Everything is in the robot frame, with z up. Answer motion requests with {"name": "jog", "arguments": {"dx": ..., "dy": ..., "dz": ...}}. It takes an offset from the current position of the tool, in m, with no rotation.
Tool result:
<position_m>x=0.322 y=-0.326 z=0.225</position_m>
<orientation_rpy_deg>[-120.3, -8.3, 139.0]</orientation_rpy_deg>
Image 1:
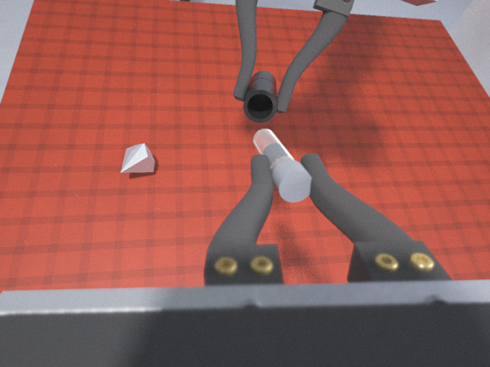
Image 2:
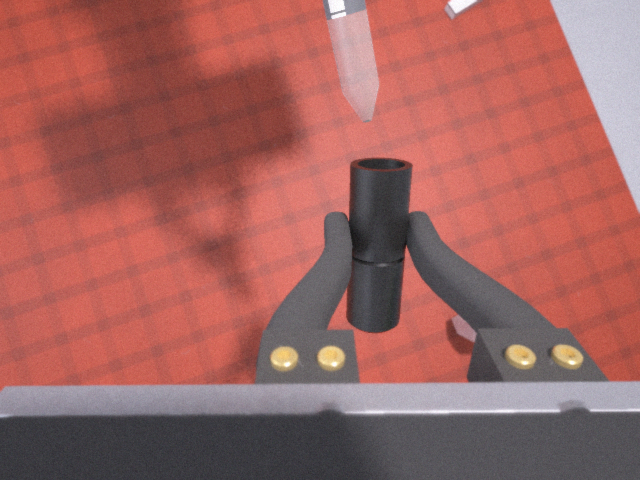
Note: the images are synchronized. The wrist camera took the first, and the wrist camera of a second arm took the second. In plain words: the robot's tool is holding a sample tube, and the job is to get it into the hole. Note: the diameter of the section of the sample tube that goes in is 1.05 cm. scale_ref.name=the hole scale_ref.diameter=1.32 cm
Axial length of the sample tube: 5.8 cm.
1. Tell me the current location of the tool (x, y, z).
x=0.322 y=-0.326 z=0.225

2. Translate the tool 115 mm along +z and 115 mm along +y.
{"name": "jog", "arguments": {"dx": 0.000, "dy": 0.115, "dz": 0.115}}
